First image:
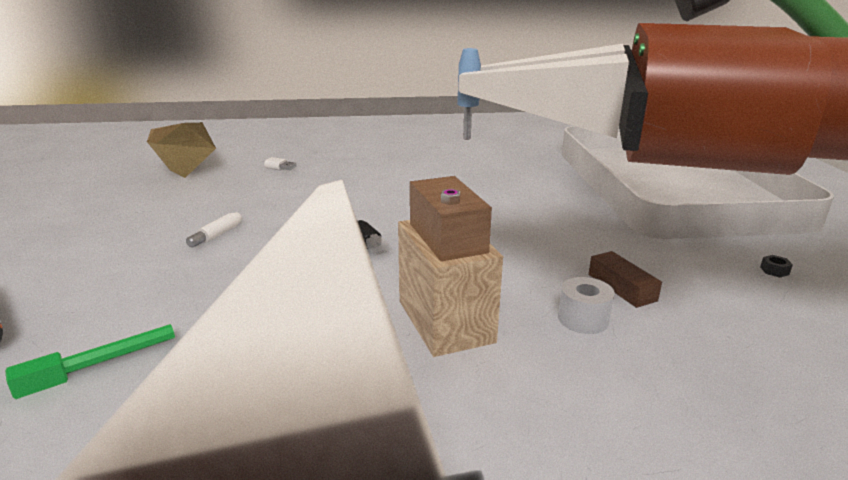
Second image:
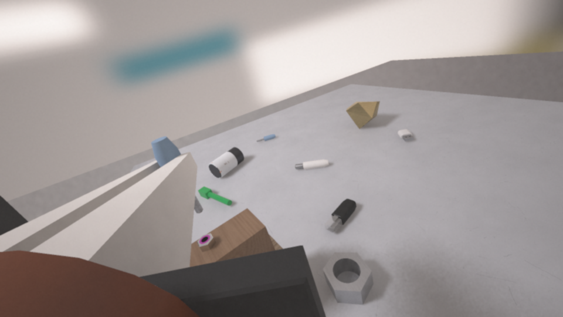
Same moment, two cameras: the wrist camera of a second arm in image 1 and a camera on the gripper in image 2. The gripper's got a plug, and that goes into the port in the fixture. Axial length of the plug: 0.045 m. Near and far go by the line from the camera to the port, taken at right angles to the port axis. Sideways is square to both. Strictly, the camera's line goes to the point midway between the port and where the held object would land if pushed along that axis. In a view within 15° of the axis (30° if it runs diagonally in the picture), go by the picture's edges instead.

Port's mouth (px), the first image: (450, 192)
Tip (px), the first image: (466, 139)
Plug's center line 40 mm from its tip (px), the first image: (469, 59)
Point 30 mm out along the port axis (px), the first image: (452, 136)
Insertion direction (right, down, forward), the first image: [0.00, 0.90, 0.45]
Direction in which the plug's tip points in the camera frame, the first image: [0.00, 0.90, 0.45]
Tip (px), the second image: (200, 211)
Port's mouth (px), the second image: (204, 239)
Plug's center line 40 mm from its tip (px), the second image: (163, 148)
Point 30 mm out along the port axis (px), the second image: (182, 203)
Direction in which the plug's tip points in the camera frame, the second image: [0.26, 0.86, 0.45]
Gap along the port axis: 25.7 mm
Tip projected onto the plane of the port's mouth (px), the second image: (218, 243)
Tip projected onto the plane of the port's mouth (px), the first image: (465, 185)
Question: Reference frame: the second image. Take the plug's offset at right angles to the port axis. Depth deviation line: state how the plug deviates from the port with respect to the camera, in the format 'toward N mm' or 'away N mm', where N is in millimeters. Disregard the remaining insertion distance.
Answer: toward 10.8 mm
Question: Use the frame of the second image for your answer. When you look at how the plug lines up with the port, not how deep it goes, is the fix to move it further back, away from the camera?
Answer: Yes
